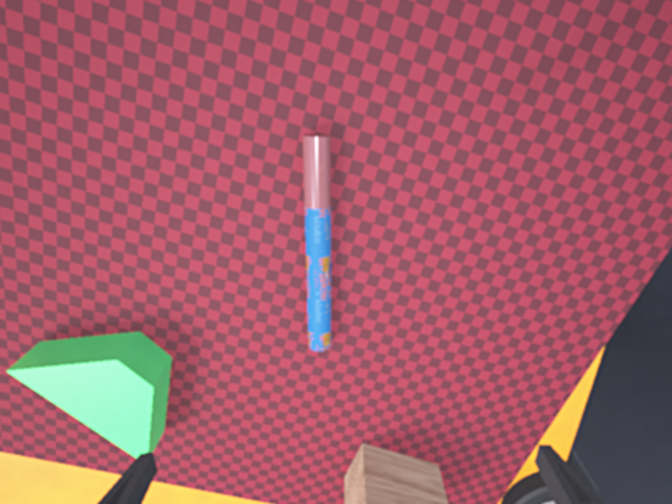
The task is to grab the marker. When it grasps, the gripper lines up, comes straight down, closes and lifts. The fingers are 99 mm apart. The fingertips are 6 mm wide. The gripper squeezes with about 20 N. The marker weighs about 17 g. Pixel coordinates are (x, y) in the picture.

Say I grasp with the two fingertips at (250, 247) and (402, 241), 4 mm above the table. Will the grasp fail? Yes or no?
No
